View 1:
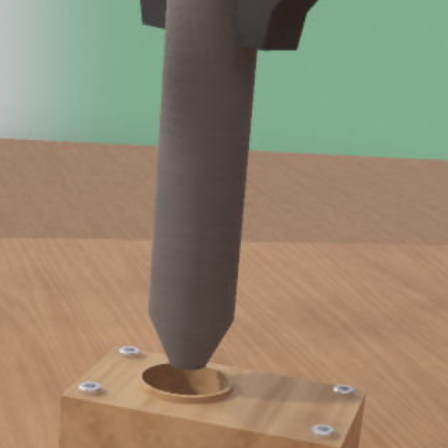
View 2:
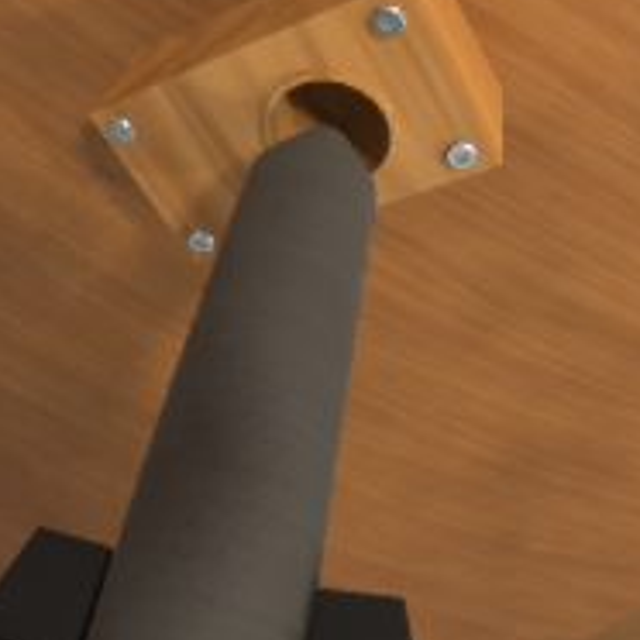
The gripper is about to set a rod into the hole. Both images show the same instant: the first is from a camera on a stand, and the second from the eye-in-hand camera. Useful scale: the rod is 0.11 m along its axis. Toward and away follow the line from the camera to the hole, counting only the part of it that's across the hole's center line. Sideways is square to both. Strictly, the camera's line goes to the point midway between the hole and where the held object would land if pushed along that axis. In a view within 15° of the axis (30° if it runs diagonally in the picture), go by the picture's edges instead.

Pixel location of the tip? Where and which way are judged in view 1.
[187, 364]
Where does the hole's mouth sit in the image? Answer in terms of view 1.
[185, 378]
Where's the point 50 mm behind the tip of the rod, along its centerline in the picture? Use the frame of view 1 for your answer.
[201, 170]
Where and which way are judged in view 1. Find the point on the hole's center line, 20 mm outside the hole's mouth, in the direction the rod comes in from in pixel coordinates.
[191, 305]
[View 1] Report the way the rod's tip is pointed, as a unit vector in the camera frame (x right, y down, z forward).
[-0.12, 0.93, 0.35]
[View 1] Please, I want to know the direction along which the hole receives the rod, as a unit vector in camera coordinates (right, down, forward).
[-0.13, 0.91, 0.38]
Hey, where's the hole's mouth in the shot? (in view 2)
[329, 134]
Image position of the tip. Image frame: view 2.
[324, 147]
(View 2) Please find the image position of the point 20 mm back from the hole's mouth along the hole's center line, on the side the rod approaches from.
[306, 201]
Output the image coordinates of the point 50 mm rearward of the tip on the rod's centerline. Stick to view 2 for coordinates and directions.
[265, 368]
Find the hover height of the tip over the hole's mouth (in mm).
4.1 mm
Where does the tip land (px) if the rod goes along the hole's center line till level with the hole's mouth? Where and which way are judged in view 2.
[328, 134]
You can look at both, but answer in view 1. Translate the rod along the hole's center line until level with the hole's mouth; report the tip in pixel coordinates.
[186, 378]
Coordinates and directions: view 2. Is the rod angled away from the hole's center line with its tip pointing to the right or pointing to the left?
Left
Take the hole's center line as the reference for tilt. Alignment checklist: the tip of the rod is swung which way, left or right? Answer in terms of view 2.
left
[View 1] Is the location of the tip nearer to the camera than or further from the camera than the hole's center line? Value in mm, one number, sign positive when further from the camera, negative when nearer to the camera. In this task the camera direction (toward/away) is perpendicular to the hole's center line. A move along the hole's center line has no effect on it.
0.0
